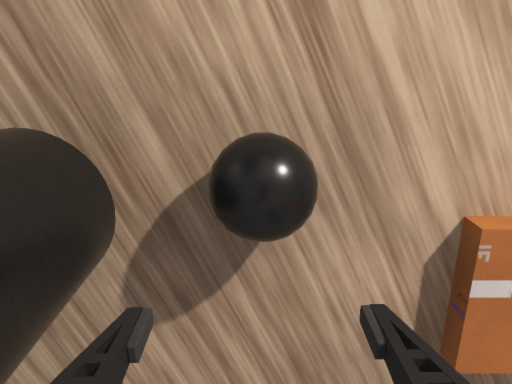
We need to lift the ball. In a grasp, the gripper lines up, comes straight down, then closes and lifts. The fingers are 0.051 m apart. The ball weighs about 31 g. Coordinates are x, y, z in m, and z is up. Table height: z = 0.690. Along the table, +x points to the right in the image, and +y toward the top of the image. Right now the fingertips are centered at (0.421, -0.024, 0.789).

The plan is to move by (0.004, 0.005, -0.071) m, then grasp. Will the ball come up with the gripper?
Yes.
